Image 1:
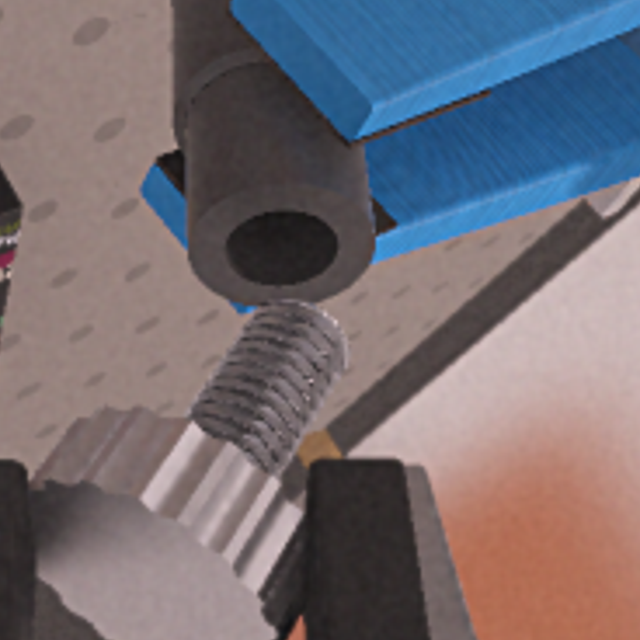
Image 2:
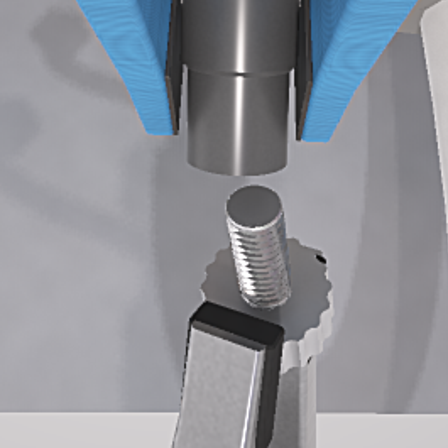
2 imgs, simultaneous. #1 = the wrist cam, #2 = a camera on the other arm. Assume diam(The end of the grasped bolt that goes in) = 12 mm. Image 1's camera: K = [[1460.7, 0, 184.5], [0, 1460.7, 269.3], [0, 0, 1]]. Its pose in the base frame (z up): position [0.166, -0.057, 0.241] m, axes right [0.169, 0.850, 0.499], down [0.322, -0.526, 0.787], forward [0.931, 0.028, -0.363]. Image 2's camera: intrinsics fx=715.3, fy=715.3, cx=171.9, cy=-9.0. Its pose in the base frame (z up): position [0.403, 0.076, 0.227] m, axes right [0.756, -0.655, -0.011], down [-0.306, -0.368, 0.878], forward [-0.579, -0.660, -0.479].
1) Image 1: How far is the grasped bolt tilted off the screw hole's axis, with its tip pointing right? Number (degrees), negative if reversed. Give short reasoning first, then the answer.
Tip at (303, 334)
30 mm back along its center line: (170, 540)
If it were straight, that would be at (323, 580)
The difference has a component of 150.1 px left
At about 10.38 px/mm, that's 150.1 / 10.38 = 14.5 mm
Its rear end leans asin(14.5 / 30) = 29° that way, so its tip points right
Answer: 29
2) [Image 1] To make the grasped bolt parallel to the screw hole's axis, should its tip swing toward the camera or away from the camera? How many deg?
6° toward
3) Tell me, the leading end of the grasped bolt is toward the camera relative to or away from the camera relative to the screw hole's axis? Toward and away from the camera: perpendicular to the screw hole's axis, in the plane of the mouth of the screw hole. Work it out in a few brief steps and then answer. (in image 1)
Image 1: tip at (303, 334), screw hole at (281, 249)
Image 2: tip at (253, 205), screw hole at (236, 159)
Let g be the gap along the axis, d the offset away from image 1's camera, and s the offset to the right in image 1
s ≈ 1.7 mm
In image 1 it looks 9.5 mm out along the axis: 0.75 g + 0.66 d = 9.5
In image 2 it looks 3.7 mm across the axis (right is positive): 0.9 d - 0.44 s = 3.7
Solving: g = 8.3 mm, d = 4.9 mm
Answer: away
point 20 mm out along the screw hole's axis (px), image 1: (292, 396)
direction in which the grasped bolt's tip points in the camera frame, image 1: [0.48, -0.64, 0.60]
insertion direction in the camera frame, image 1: [-0.01, -0.76, 0.65]
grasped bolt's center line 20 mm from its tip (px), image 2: (262, 268)
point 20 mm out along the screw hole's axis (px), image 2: (233, 253)
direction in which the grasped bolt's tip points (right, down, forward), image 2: [-0.16, -0.84, -0.52]
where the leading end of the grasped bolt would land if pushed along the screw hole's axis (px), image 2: (254, 165)
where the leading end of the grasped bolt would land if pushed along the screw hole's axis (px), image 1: (298, 277)
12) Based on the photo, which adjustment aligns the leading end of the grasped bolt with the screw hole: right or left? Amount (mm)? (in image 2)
3.7 mm left
